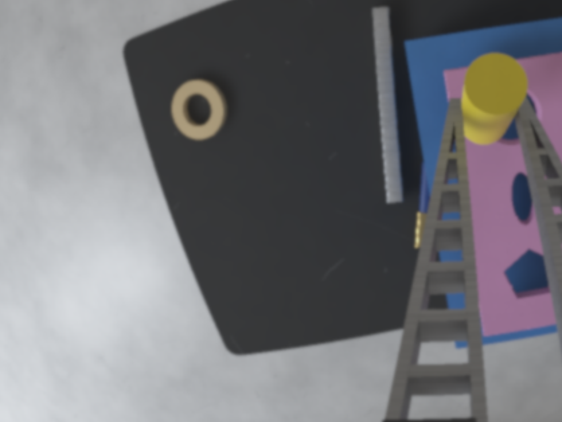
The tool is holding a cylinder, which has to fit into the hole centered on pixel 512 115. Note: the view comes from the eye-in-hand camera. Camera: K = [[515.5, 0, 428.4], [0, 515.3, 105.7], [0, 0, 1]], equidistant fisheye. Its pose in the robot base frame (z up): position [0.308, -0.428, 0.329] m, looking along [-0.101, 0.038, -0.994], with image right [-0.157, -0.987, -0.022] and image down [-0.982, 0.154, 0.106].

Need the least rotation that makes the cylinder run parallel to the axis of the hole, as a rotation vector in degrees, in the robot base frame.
[-2, -20, 0]
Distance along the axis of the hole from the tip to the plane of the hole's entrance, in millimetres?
Hard to tell when looking along the axis: roughly 9 to 31 mm. A side view would help.
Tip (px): (483, 120)
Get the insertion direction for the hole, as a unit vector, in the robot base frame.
[0.00, 0.00, -1.00]
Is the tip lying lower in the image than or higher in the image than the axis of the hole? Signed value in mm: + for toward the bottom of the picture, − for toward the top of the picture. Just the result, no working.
0.6
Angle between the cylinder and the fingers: 48°
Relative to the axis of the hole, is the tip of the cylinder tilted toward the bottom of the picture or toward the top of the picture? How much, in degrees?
20° down
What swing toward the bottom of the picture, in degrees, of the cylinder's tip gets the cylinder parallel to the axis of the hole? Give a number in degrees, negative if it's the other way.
-20
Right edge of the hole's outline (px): (538, 115)
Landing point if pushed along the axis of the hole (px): (481, 116)
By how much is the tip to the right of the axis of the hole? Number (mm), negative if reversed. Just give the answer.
-12.4
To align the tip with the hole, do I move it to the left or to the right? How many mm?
12.4 mm right
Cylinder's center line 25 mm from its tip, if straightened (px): (490, 131)
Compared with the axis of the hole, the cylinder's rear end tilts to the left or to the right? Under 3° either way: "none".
none
